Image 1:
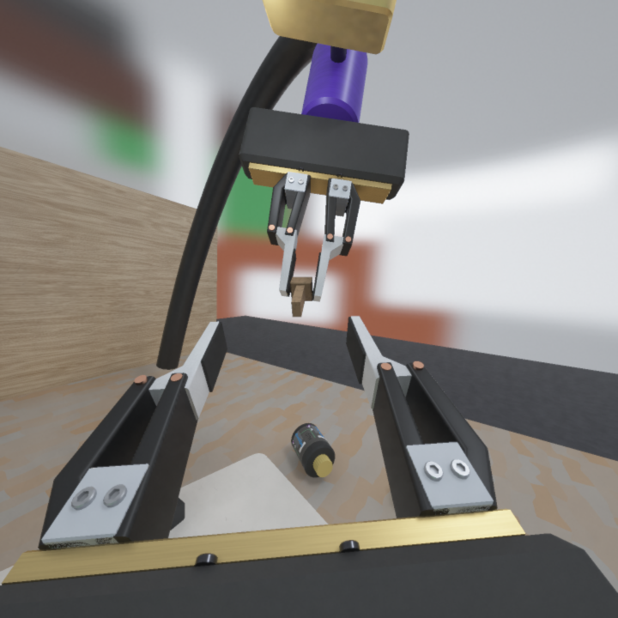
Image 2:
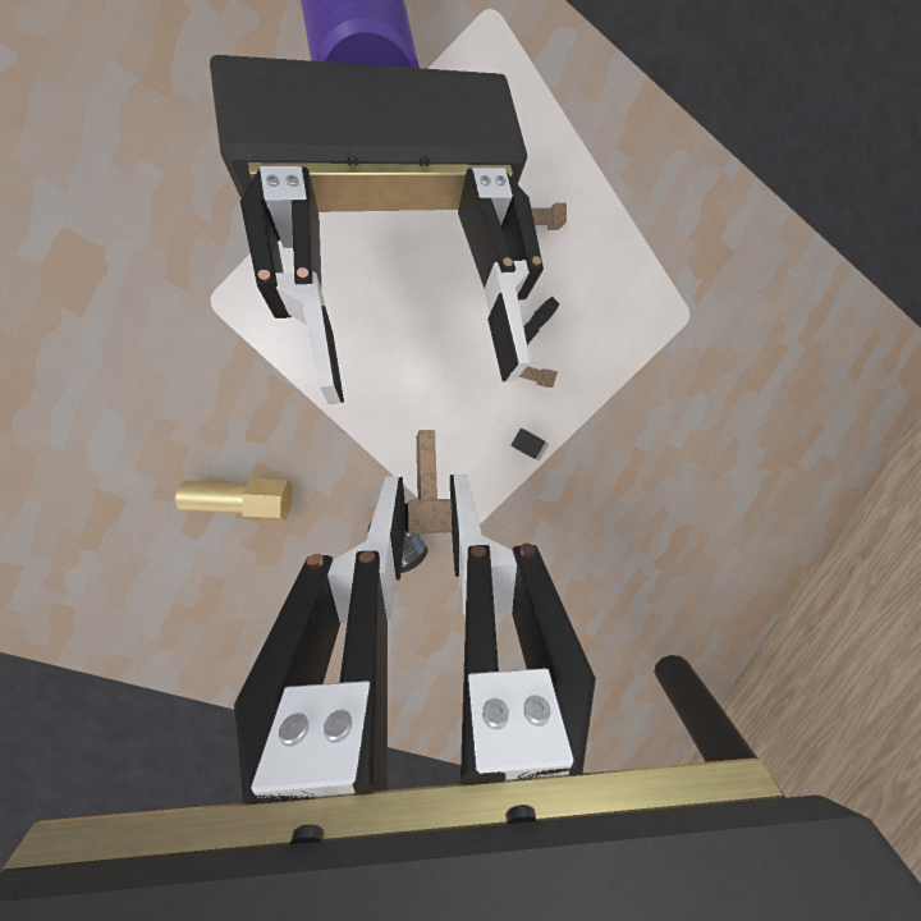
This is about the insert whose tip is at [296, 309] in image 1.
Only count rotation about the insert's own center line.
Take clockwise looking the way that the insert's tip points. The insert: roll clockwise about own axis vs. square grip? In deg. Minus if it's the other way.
+10.2
